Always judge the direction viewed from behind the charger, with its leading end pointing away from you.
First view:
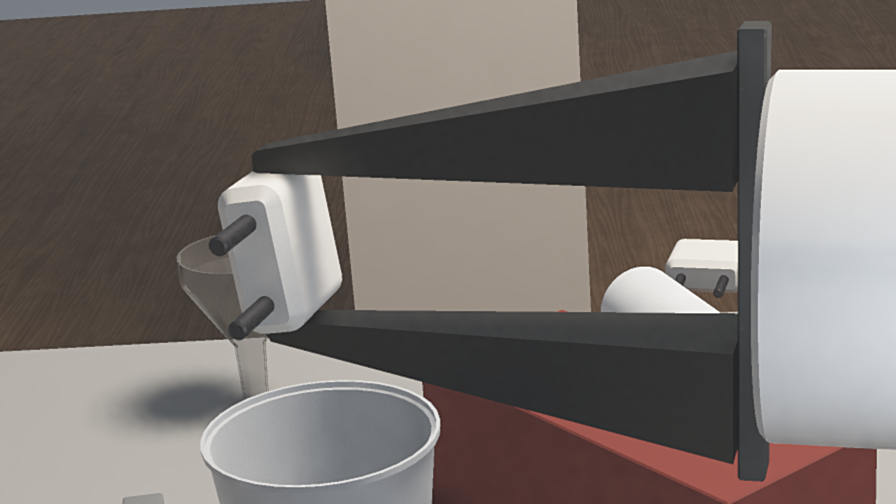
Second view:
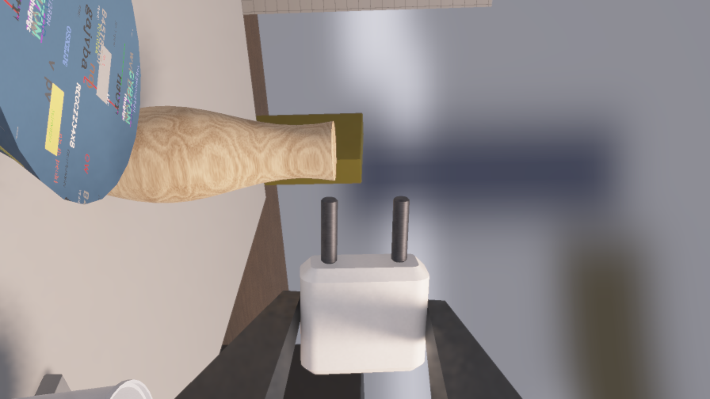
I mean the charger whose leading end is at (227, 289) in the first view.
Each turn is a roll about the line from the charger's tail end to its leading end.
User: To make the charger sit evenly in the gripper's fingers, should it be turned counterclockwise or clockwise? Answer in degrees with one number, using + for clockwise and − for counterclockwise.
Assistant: -8
